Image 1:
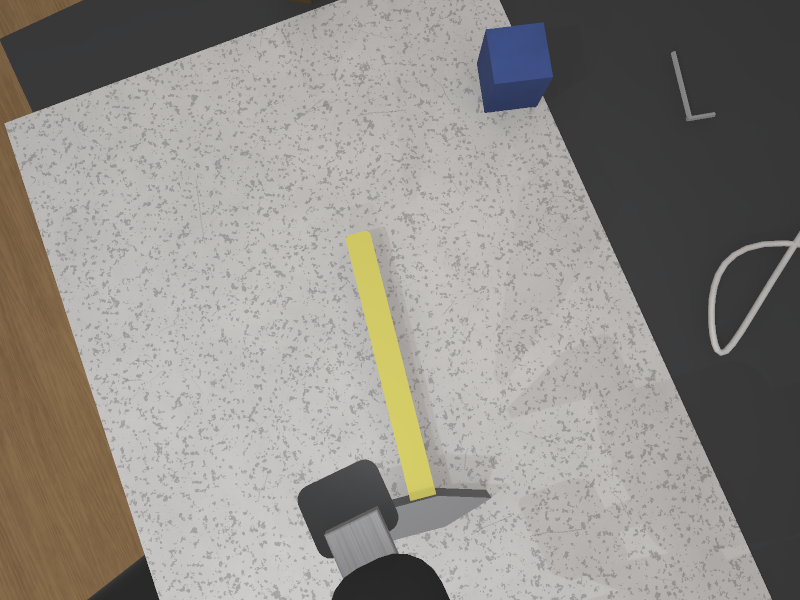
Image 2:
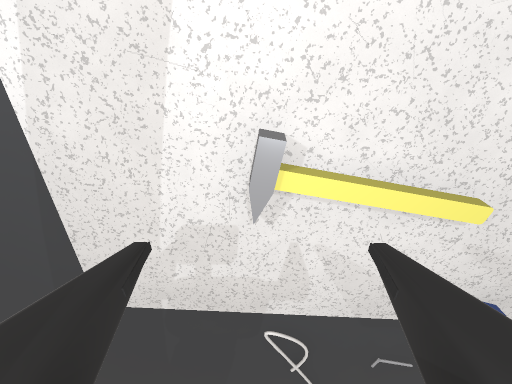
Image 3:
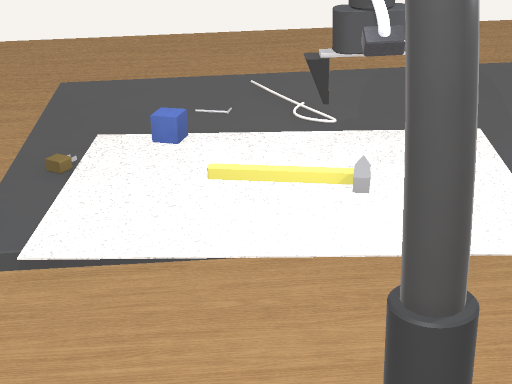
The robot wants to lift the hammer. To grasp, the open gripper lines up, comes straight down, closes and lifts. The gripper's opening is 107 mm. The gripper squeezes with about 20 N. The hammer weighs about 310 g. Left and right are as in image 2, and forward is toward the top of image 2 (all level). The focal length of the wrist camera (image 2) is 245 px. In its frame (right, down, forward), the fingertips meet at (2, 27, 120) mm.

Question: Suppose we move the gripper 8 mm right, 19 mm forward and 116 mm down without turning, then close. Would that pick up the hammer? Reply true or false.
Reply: true
